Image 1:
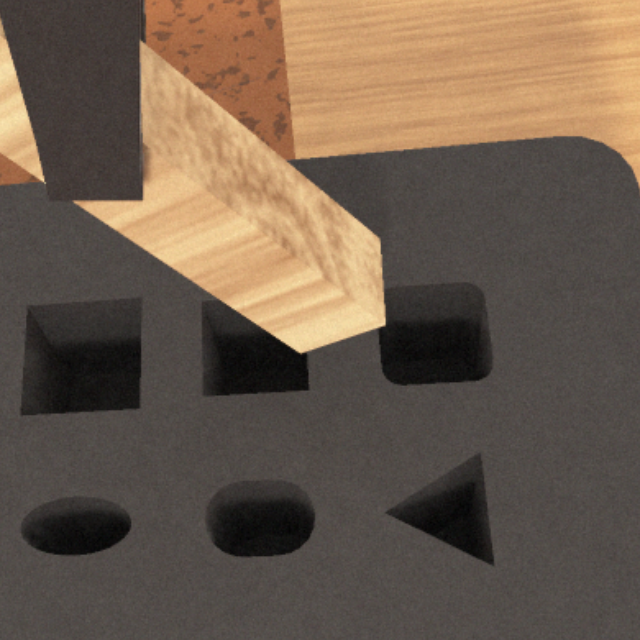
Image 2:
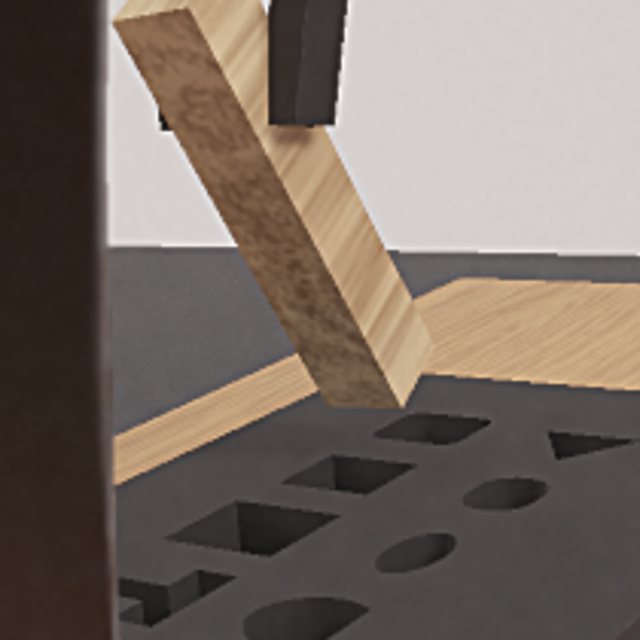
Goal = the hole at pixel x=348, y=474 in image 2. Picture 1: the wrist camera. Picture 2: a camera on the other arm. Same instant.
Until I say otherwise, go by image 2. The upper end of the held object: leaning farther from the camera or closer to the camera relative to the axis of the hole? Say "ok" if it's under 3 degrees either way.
Closer
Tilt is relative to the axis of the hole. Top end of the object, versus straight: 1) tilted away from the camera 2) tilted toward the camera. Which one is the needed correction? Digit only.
1
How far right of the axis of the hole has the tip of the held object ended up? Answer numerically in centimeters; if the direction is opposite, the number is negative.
0.68
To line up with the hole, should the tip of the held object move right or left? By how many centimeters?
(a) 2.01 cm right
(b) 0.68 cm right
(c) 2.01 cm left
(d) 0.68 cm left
d
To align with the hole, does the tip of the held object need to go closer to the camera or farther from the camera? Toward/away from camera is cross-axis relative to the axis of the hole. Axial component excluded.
Closer
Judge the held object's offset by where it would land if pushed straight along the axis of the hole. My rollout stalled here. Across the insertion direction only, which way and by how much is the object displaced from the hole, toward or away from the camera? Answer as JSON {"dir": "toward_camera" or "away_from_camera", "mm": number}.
{"dir": "away_from_camera", "mm": 13.4}
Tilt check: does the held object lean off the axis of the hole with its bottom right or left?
Right
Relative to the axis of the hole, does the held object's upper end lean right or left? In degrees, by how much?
20 degrees left
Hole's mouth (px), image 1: (253, 344)
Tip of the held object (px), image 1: (340, 296)
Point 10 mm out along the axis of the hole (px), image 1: (247, 319)
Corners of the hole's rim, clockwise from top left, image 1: (201, 301), (303, 293), (309, 390), (202, 396)
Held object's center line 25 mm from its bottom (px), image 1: (244, 224)
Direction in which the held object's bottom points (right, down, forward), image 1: [0.64, 0.43, 0.63]
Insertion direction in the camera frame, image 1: [0.17, 0.47, 0.87]
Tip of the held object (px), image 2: (381, 376)
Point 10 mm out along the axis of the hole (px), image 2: (344, 418)
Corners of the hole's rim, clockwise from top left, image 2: (278, 483), (332, 454), (418, 464), (366, 495)
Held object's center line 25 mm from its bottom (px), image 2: (325, 271)
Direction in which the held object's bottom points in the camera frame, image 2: [0.45, 0.73, 0.52]
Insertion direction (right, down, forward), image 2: [0.09, 0.97, 0.21]
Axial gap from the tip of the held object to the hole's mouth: 1.34 cm
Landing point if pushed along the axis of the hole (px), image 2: (386, 449)
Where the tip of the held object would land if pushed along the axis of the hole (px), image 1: (343, 331)
